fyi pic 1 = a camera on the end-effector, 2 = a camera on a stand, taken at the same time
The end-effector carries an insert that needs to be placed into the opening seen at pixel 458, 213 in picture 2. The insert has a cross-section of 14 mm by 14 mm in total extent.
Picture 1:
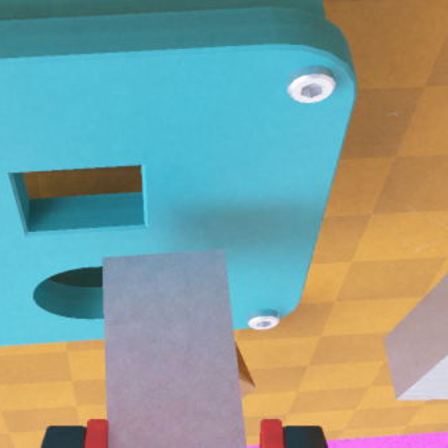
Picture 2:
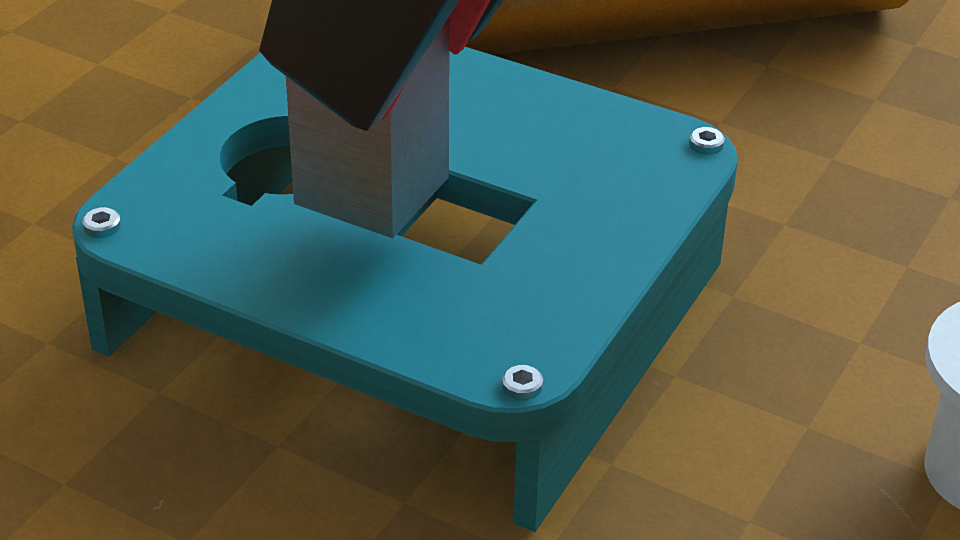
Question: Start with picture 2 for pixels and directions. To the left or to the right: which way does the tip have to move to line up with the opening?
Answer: Right
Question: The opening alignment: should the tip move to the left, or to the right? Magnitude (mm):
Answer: 10.9 mm right
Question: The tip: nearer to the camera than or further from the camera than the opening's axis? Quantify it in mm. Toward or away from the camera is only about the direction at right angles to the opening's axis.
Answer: 4.4 mm nearer
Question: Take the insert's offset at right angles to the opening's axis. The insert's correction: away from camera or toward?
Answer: Away from the camera.
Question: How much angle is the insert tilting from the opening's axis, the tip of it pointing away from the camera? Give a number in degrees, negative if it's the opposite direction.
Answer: 0
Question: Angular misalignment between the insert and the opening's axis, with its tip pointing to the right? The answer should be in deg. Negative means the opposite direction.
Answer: 0
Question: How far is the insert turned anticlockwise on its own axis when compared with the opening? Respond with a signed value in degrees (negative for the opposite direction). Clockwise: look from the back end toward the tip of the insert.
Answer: 1
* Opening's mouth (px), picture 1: [82, 202]
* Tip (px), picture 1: [164, 279]
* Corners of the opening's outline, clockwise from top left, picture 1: [11, 174], [141, 166], [144, 227], [28, 234]
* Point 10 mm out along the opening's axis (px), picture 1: [83, 280]
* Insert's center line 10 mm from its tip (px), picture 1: [170, 360]
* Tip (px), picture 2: [372, 190]
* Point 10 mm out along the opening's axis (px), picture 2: [458, 150]
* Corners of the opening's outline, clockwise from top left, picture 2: [436, 167], [533, 200], [480, 262], [380, 226]
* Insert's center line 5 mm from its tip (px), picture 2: [371, 158]
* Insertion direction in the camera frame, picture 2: [-0.01, 0.77, 0.64]
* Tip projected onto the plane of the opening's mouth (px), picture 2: [373, 235]
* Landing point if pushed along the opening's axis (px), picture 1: [160, 225]
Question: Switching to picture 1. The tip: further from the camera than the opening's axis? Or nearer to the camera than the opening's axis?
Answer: Further
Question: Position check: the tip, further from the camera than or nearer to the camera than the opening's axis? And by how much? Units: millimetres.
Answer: 6.9 mm further
